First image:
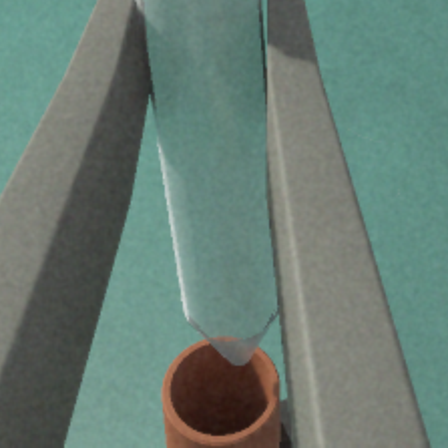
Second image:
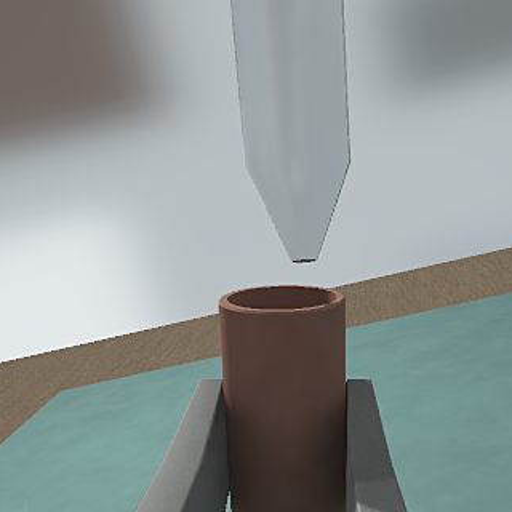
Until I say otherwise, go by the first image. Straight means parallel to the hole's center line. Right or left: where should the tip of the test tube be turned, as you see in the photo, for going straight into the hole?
left

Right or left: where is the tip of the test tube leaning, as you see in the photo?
right

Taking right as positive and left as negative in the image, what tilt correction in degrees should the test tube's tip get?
-3°

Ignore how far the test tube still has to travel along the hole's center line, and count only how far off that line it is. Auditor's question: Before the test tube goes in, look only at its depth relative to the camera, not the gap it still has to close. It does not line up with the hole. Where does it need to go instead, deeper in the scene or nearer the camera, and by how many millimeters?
Nearer the camera, 2 mm

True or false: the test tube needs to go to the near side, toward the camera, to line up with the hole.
True

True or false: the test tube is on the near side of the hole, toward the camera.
False

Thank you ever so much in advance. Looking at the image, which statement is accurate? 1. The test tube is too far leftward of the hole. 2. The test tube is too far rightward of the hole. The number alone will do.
2

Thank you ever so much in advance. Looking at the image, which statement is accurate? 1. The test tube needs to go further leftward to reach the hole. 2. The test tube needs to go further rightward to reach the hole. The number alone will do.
1

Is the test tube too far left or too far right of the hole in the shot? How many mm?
Right, 3 mm
